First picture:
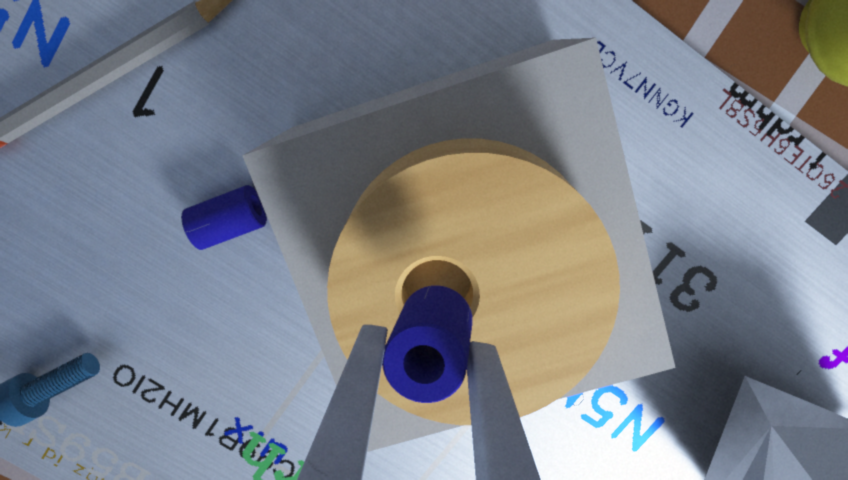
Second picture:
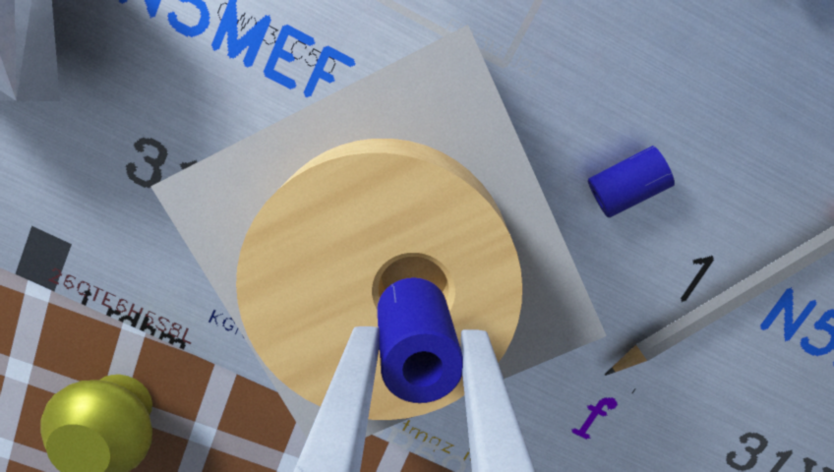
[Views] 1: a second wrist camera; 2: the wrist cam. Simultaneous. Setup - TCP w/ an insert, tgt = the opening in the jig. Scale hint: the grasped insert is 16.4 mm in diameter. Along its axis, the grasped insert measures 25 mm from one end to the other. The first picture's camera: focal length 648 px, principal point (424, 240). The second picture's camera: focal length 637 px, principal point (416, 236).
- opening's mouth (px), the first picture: (437, 296)
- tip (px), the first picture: (436, 319)
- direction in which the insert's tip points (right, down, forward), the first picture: [0.11, -0.22, 0.97]
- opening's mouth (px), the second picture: (413, 292)
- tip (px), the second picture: (412, 310)
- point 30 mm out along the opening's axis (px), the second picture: (410, 346)
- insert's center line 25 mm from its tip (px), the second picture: (422, 368)
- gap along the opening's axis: 12.9 mm
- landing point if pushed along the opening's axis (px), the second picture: (413, 289)
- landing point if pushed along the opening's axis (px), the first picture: (436, 298)

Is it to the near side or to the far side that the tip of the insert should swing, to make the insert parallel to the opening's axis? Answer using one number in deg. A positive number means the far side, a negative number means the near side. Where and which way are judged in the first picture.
-4.2

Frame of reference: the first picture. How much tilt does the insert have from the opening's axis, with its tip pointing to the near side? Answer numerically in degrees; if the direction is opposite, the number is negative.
-4.2

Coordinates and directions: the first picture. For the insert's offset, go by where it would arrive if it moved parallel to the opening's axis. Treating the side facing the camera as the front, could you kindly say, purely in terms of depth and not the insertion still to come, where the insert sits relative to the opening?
Behind it

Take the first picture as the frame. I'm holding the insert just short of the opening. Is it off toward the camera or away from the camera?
It's off away from the camera.

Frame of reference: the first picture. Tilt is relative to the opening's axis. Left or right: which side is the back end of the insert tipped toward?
Left

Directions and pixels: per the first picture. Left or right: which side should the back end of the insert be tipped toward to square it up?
Right
